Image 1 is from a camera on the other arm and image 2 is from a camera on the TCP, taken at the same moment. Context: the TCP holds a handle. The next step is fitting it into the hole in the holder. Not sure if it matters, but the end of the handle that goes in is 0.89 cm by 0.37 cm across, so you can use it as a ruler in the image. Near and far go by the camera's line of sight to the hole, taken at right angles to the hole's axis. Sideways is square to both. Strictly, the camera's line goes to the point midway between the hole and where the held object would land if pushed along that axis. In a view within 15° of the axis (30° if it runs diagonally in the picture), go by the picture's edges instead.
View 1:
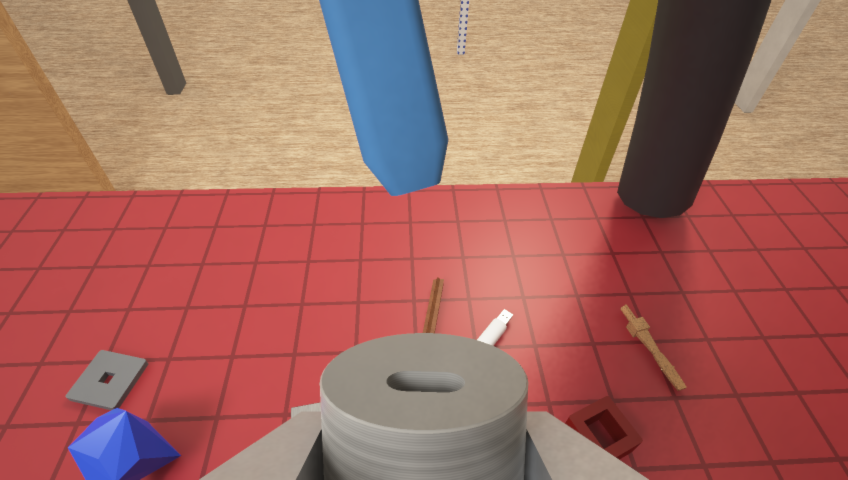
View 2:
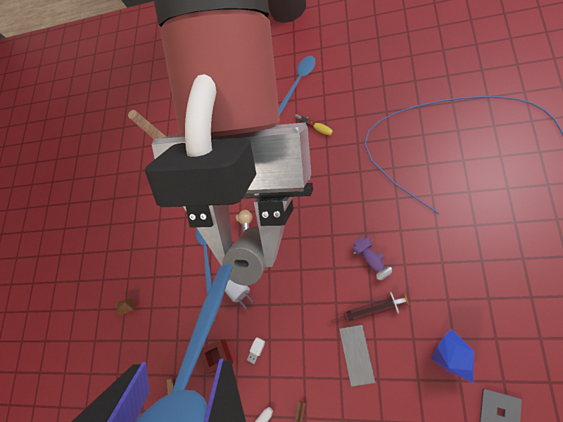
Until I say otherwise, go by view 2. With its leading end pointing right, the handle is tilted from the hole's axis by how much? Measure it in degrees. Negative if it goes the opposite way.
-6

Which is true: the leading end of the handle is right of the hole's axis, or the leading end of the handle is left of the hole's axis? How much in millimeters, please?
left, 7.1 mm

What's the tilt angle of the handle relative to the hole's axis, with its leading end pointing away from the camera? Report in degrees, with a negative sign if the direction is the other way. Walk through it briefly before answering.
Leading end at [226, 266]
50 mm back along its center line: [212, 301]
If it were straight, that would be at [192, 313]
The difference has a component of 19.0 px towards the camera
At about 1.58 px/mm, that's 19.0 / 1.58 = 12.0 mm
Its back end leans asin(12.0 / 50) = 14° that way, so its leading end points away from the camera
Final answer: 14

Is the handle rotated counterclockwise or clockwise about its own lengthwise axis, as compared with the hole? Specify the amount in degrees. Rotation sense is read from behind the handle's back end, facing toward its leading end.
counterclockwise, 17 degrees

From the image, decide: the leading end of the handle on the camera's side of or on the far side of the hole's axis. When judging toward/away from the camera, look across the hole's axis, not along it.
camera's side

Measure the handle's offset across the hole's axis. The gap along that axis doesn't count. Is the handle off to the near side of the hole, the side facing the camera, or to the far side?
near

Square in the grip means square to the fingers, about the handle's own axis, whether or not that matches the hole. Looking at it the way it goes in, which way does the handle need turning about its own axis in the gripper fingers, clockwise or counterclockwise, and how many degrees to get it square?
16° clockwise

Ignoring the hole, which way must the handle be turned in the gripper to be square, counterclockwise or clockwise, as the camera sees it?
It must be turned clockwise in the gripper.
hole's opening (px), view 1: [425, 381]
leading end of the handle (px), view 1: [415, 188]
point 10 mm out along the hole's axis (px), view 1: [425, 313]
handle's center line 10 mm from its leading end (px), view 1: [391, 89]
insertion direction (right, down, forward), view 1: [0.00, 0.98, 0.19]
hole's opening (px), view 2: [241, 263]
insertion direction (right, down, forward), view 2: [0.20, -0.33, 0.92]
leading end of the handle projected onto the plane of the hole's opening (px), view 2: [240, 247]
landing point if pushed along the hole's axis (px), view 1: [416, 435]

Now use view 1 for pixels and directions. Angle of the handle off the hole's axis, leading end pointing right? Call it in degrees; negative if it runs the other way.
13

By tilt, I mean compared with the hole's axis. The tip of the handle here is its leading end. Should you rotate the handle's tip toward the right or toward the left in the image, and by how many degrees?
Toward the left, 13°

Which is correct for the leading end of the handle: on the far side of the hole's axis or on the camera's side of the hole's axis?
camera's side

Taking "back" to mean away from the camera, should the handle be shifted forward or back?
back

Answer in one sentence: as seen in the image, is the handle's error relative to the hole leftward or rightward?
Its error is leftward.

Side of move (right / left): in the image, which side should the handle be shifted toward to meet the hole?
Right
